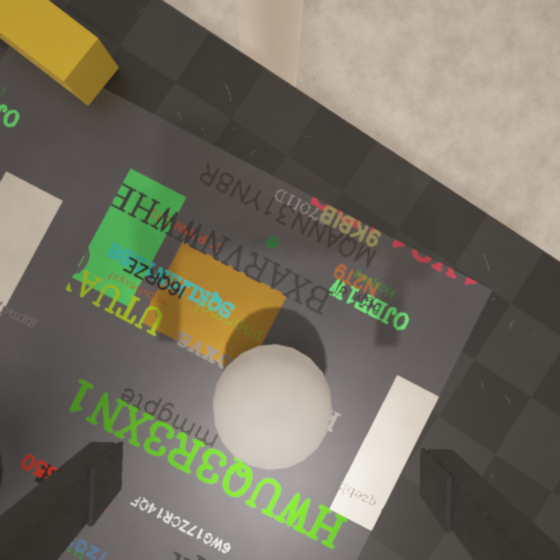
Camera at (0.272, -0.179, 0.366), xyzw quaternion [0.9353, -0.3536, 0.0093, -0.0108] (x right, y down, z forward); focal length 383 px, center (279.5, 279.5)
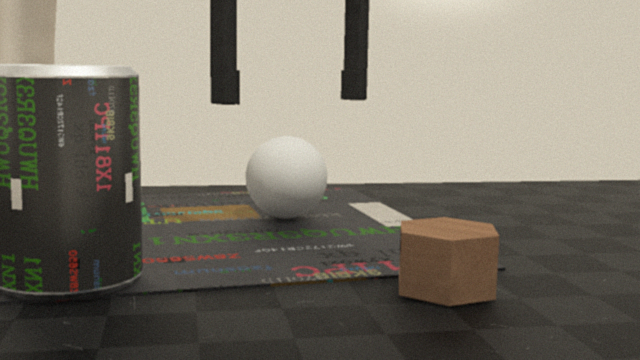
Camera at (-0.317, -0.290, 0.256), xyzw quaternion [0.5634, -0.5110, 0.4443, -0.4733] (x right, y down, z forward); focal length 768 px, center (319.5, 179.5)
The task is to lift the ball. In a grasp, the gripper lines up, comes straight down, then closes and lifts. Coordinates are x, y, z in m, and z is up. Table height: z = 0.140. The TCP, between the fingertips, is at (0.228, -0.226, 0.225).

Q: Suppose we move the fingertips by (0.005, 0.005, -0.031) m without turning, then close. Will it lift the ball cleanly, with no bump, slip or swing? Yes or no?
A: No

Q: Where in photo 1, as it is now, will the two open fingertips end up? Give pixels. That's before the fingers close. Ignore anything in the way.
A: (150, 416) and (393, 422)

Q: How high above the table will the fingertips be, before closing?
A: 0.054 m
